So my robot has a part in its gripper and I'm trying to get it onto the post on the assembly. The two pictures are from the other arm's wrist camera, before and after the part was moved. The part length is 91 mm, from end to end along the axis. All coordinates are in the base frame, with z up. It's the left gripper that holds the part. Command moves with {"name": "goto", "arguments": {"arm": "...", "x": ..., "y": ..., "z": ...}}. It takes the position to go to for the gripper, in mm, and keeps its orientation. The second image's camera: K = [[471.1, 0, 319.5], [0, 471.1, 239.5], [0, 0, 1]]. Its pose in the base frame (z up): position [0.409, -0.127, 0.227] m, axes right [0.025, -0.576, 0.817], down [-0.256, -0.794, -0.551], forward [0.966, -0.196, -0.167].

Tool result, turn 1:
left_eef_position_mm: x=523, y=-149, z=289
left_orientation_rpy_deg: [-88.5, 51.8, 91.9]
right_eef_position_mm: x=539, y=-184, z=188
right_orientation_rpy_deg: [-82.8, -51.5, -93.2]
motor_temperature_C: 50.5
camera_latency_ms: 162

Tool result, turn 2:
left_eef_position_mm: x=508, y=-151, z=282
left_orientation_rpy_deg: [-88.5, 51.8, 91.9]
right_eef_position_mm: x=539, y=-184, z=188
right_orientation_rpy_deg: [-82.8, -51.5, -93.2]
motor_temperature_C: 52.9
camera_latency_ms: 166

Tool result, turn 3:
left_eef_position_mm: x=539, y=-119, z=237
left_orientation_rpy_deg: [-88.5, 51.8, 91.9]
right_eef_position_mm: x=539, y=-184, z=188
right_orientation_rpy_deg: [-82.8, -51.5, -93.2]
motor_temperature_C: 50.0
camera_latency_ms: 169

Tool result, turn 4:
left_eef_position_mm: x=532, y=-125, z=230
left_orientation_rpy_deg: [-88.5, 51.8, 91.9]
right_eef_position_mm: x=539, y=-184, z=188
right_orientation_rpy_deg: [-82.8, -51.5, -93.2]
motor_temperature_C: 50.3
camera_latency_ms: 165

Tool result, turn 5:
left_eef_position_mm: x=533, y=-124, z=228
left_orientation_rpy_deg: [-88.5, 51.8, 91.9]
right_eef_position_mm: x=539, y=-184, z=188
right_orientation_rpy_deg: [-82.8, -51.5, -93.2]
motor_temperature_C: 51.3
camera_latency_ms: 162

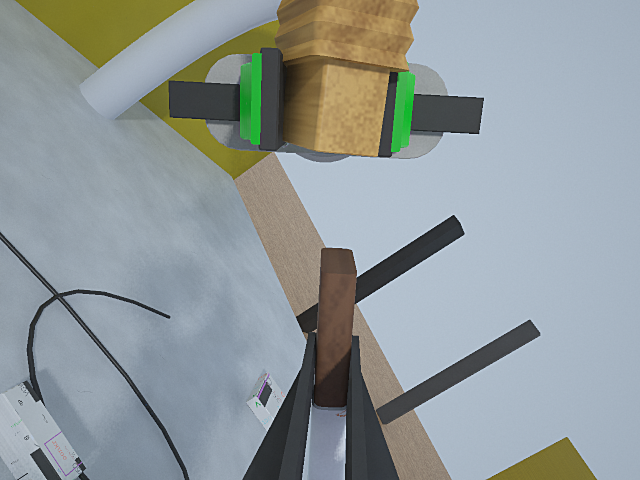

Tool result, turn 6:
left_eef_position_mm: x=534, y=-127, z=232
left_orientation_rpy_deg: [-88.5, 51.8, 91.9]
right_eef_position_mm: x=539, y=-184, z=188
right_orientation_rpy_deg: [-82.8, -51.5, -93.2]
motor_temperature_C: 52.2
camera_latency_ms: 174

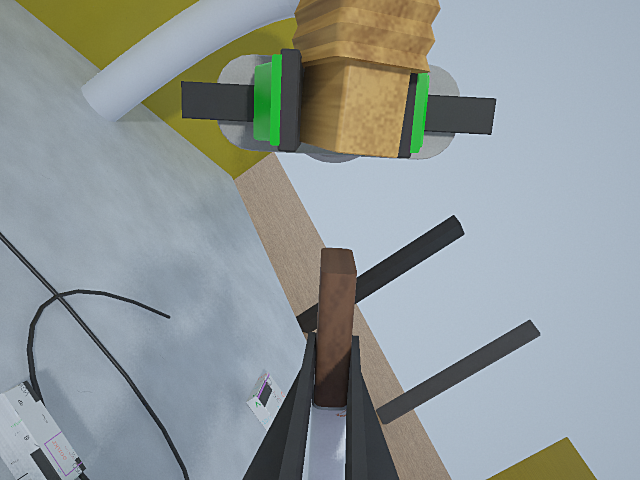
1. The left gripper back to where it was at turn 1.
{"name": "goto", "arguments": {"arm": "left", "x": 523, "y": -149, "z": 289}}

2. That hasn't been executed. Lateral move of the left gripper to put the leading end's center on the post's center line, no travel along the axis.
{"name": "goto", "arguments": {"arm": "left", "x": 530, "y": -127, "z": 232}}
